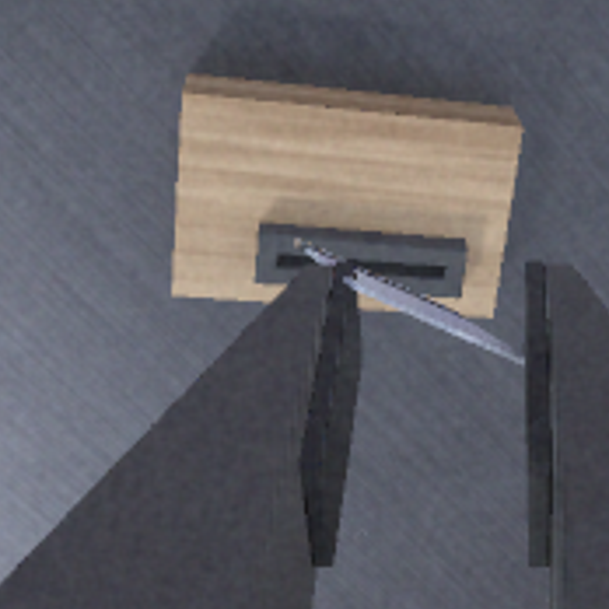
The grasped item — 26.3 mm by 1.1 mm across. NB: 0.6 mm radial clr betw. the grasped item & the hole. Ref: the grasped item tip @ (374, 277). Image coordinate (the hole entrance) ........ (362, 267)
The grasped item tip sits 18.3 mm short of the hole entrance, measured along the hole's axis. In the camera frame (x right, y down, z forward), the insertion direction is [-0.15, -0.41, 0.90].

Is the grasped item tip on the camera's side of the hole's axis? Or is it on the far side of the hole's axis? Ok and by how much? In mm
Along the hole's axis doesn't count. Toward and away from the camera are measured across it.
Camera's side, 6.0 mm

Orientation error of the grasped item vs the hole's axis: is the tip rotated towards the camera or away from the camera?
Away

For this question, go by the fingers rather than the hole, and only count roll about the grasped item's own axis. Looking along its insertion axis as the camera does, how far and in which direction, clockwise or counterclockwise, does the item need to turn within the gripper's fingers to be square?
It needs to turn 27° counterclockwise in the fingers.

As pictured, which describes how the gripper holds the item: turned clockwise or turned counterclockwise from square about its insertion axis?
It's held turned clockwise from square.

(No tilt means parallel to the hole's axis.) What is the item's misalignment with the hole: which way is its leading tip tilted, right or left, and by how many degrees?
Left, 11 degrees

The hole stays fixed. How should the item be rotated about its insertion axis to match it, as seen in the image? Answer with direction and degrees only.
counterclockwise 22 degrees

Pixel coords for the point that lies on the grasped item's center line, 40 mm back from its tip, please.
(449, 327)

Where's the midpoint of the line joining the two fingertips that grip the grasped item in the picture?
(442, 309)

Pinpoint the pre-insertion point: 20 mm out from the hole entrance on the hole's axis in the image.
(368, 319)

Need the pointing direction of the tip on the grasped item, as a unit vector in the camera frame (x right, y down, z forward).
[-0.32, -0.16, 0.93]

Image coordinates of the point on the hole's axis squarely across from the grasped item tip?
(368, 314)

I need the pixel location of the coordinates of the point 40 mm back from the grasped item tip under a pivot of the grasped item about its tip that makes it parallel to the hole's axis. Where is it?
(393, 409)

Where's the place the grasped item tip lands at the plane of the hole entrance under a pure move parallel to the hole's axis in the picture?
(367, 232)
